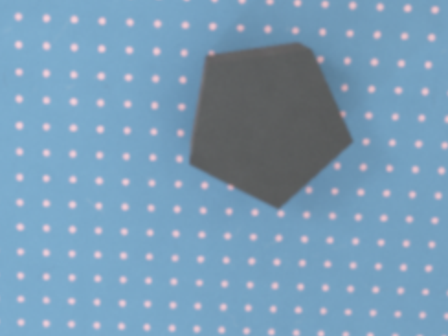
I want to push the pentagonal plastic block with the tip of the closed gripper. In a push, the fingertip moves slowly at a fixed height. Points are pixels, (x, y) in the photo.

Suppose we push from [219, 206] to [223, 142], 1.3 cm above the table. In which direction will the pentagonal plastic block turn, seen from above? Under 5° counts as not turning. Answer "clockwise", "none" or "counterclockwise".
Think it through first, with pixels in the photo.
In the photo, it goes mostly up.
The center of mass is at [263, 118].
The push's line passes left of the center of mass.
Pushing up, left of the center of mass, turns it clockwise.
Answer: clockwise
